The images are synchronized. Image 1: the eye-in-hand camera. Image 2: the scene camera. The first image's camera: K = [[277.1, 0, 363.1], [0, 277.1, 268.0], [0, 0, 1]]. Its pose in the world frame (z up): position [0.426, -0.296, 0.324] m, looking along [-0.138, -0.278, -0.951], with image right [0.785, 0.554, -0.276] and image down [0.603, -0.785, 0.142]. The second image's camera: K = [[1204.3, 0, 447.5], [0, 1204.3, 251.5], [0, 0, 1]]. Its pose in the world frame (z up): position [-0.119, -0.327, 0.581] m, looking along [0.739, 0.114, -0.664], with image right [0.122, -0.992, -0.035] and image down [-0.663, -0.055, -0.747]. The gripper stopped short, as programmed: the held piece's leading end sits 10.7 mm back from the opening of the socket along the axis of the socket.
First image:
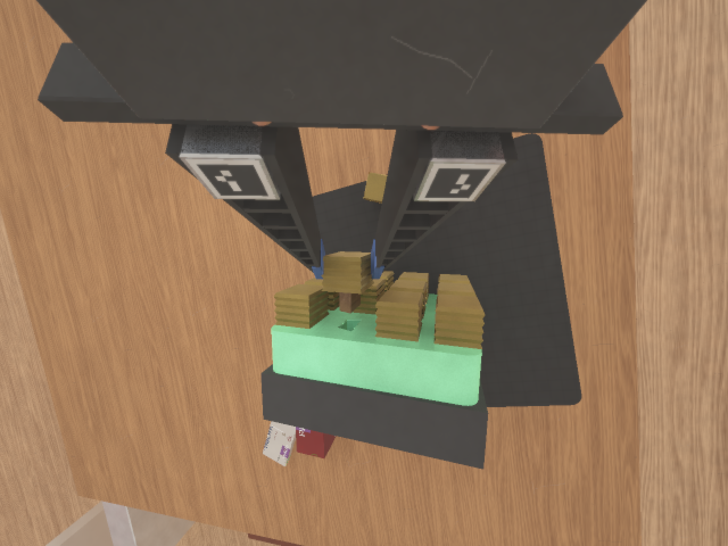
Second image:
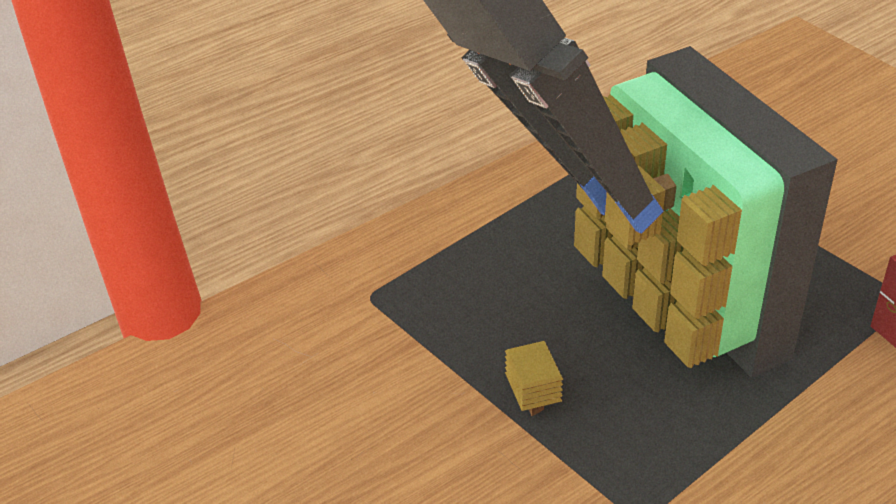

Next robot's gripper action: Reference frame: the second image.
It's lined up and straight, so guide it straight in.
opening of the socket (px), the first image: (349, 324)
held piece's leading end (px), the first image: (349, 308)
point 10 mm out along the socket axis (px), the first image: (349, 309)
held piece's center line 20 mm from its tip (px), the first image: (349, 278)
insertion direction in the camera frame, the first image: [-0.01, 0.99, 0.15]
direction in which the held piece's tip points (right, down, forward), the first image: [-0.01, 0.99, 0.16]
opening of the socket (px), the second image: (686, 186)
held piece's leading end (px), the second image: (671, 192)
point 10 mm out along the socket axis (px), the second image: (672, 191)
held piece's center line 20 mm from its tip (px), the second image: (641, 203)
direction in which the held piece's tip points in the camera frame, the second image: [0.88, -0.33, 0.33]
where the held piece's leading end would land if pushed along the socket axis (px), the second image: (686, 186)
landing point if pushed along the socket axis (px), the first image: (349, 324)
